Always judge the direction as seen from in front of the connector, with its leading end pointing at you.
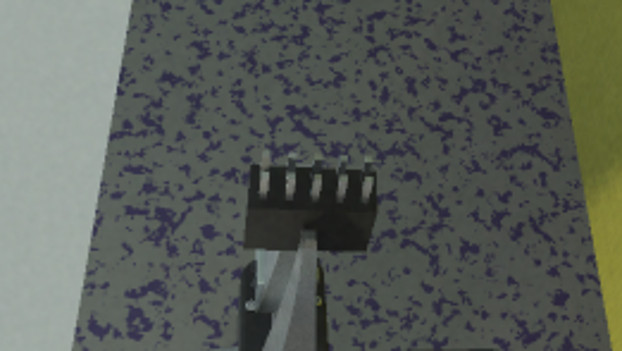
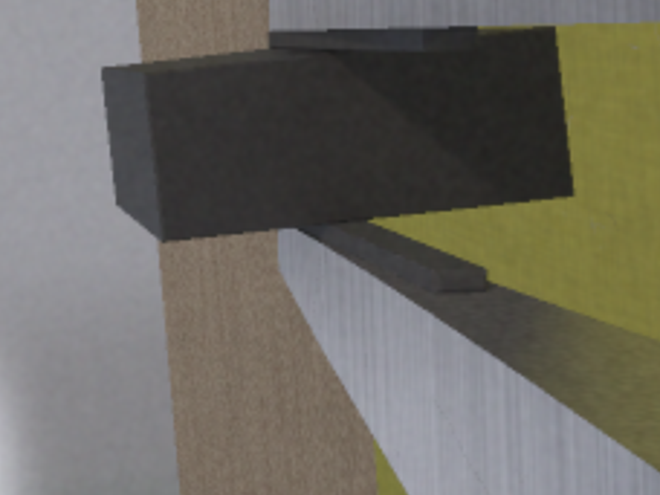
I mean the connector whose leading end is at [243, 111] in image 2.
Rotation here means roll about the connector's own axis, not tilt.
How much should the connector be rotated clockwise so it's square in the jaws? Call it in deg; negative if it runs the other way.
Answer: -4
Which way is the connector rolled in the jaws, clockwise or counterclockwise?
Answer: clockwise
